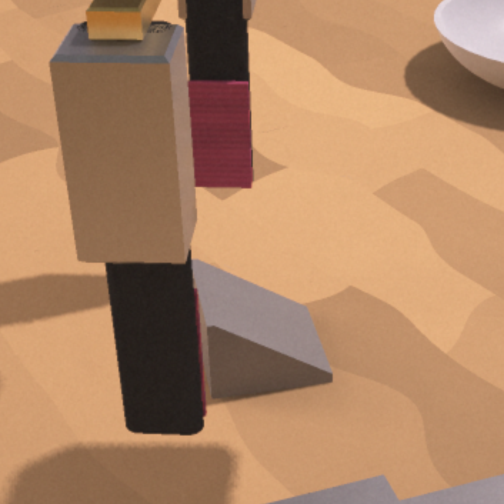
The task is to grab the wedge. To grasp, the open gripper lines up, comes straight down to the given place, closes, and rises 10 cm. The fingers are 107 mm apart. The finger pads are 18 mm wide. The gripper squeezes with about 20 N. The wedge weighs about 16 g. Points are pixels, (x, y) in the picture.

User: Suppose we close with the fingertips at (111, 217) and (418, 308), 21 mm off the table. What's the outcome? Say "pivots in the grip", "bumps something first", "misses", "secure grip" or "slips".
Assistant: misses
